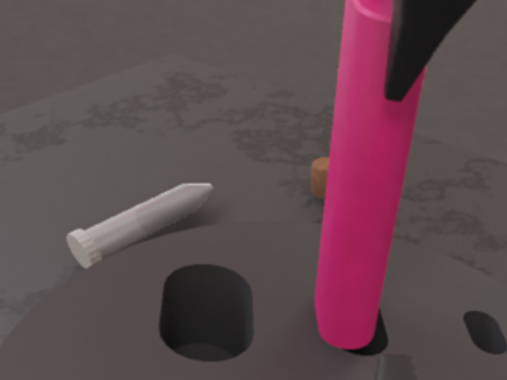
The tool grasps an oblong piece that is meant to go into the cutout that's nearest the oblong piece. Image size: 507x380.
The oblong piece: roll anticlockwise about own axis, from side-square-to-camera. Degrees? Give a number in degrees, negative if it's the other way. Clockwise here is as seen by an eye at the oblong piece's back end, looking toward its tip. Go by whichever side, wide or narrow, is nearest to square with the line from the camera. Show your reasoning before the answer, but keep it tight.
Across its tip, its midline runs from (319, 318) to (366, 318)
Square to the camera, that would run from (319, 314) to (367, 321)
So it's rolled about 13° anticlockwise
So: 13
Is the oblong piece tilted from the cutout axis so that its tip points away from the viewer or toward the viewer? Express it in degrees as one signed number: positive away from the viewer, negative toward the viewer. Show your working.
Tip at (343, 318)
50 mm back along its center line: (357, 219)
If it were straight, that would be at (371, 221)
The difference has a component of 2.3 px toward the viewer
At about 1.29 px/mm, that's 2.3 / 1.29 = 1.8 mm
Its back end leans asin(1.8 / 50) = 2° that way, so its tip points away from the viewer
So: 2
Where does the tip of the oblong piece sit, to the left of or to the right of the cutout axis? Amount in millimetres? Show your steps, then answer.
Tip at (343, 318), cutout at (355, 321)
Gap along the axis ≈ 1.3 mm
Pushed straight in, it lands at (342, 320)
Its miss has a component of 13.1 px to the left
Scale that way ≈ 2.26 px/mm
Offset = 13.1 / 2.26 = 5.8 mm
So: left, 5.8 mm
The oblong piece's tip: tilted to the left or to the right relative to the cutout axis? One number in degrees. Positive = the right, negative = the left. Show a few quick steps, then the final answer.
Tip at (343, 318)
50 mm back along its center line: (357, 219)
If it were straight, that would be at (371, 221)
The difference has a component of 13.2 px to the left
At about 2.59 px/mm, that's 13.2 / 2.59 = 5.1 mm
Its back end leans asin(5.1 / 50) = 6° that way, so its tip points to the right
So: 6
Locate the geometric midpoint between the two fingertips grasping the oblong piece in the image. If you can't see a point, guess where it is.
(378, 70)
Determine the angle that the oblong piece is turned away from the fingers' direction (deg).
6°
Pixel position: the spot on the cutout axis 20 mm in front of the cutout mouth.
(366, 285)
